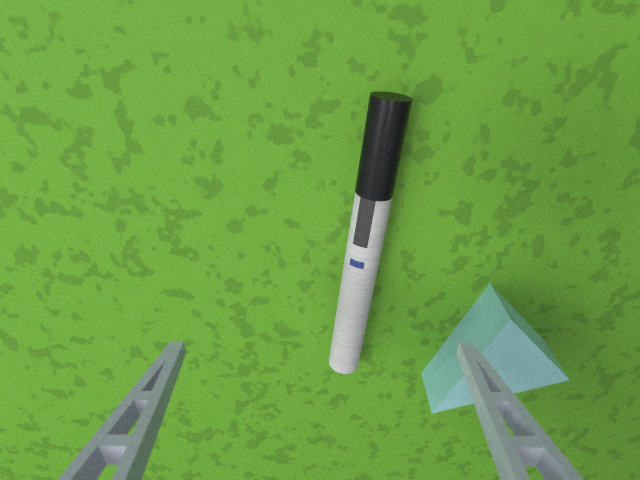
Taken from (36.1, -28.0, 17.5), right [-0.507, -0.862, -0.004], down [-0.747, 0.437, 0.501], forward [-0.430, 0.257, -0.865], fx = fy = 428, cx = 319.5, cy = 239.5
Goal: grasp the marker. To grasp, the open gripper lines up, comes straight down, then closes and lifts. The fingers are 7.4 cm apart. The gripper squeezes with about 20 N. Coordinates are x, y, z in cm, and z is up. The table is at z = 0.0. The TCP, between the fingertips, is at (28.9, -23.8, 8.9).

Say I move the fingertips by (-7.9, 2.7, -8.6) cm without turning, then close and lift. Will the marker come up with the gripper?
Yes.

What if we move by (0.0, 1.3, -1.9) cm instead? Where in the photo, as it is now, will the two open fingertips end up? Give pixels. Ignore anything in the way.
(170, 318) and (402, 318)

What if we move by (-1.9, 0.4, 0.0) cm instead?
(215, 394) and (468, 394)

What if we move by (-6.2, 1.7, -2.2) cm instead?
(269, 425) and (460, 426)

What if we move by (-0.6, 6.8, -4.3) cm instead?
(93, 341) and (275, 341)

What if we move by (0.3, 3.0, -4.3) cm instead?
(149, 289) and (346, 290)

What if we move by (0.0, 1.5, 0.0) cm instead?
(143, 367) and (407, 367)

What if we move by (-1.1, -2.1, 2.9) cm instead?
(260, 439) and (609, 440)

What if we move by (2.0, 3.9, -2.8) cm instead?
(77, 292) and (301, 292)
